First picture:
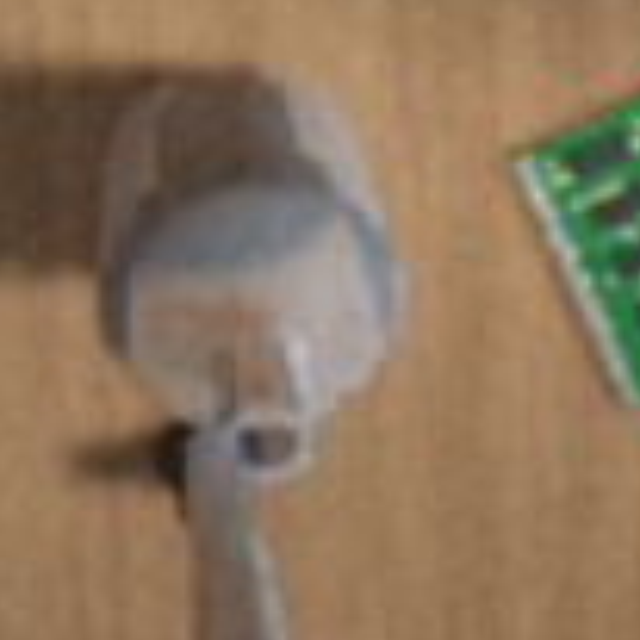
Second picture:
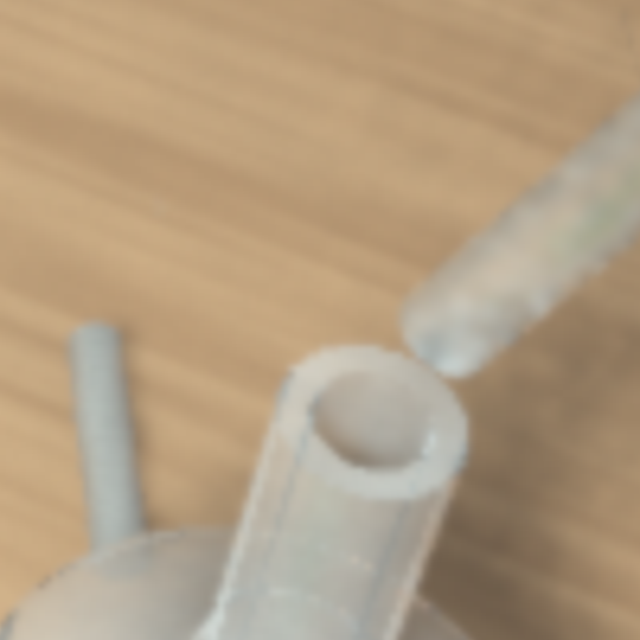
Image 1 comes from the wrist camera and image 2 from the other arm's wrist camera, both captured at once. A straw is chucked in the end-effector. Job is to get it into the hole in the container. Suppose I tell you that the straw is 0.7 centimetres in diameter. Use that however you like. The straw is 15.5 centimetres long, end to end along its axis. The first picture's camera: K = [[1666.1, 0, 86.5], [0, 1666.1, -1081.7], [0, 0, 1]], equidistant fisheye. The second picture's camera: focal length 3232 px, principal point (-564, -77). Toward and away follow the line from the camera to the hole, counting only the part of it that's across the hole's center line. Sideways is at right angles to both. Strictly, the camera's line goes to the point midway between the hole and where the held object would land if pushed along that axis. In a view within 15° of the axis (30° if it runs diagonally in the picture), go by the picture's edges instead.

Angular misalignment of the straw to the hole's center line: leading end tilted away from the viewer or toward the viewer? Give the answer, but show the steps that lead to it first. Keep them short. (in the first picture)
If it were straight, the straw would be seen about 29° from end-on
It's seen about 10° from end-on
Its rear end leans 29 - 10 = 19° toward the viewer, so its leading end points away from the viewer
Answer: Away
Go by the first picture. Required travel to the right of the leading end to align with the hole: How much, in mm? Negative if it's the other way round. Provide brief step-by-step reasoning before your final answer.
Leading end at (212, 450), hole at (267, 445)
Gap along the axis ≈ 3.7 mm
Pushed straight in, it lands at (211, 438)
Its miss has a component of 54.5 px to the left
Scale that way ≈ 7.72 px/mm
Offset = 54.5 / 7.72 = 7.1 mm
Answer: +7.1
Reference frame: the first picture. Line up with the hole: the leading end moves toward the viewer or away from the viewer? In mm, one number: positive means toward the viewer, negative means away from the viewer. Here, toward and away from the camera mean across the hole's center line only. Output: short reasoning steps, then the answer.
The first picture: leading end at (212, 450), hole at (267, 445)
The second picture: leading end at (444, 330), hole at (372, 421)
Let g be the gap along the axis, d the offset away from the first picture's camera, and s the offset to the right in the first picture
s ≈ -7.1 mm
In the first picture it looks -0.3 mm out along the axis: 0.49 g + 0.87 d + 0.03 s = -0.3
In the second picture it looks 7.7 mm out along the axis: 0.61 g + 0.05 d - 0.79 s = 7.7
Solving: g = 3.6 mm, d = -2.1 mm
Answer: -2.1
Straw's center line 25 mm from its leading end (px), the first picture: (216, 483)
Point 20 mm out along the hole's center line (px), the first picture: (276, 514)
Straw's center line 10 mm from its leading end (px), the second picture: (520, 267)
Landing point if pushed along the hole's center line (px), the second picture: (433, 361)
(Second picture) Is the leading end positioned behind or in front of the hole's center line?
Behind
